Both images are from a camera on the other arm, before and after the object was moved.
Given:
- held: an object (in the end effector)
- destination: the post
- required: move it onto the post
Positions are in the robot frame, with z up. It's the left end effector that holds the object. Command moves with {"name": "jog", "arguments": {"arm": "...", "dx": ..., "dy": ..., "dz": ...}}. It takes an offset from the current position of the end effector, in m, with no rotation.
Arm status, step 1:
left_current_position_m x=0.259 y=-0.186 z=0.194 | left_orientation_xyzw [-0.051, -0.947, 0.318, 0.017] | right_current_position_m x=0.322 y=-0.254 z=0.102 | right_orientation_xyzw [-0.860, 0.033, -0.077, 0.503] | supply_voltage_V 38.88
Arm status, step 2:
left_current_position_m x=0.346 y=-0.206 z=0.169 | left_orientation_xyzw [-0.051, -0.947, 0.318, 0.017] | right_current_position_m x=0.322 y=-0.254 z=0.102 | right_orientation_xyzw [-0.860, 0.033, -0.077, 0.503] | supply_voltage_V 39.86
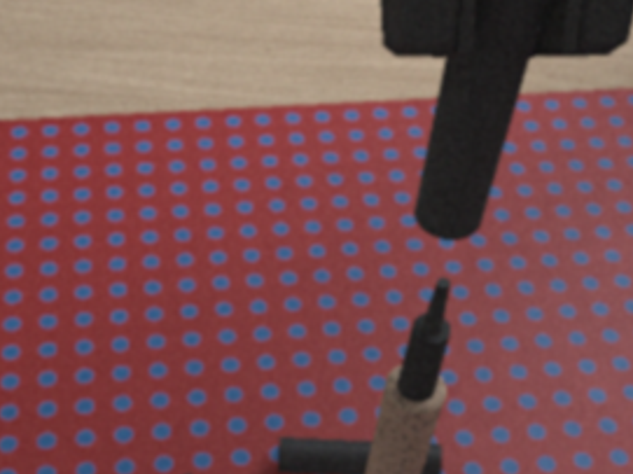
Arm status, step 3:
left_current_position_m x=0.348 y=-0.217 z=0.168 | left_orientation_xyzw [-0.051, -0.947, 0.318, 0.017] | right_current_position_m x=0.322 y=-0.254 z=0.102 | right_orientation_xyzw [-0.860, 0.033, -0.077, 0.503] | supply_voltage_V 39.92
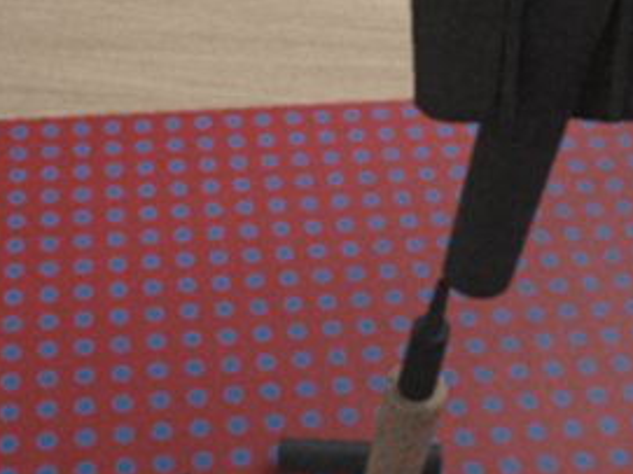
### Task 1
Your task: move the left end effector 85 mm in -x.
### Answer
{"name": "jog", "arguments": {"arm": "left", "dx": -0.085, "dy": 0.000, "dz": 0.000}}
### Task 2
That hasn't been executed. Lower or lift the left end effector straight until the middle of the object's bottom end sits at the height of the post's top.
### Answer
{"name": "jog", "arguments": {"arm": "left", "dx": 0.000, "dy": 0.000, "dz": 0.000}}
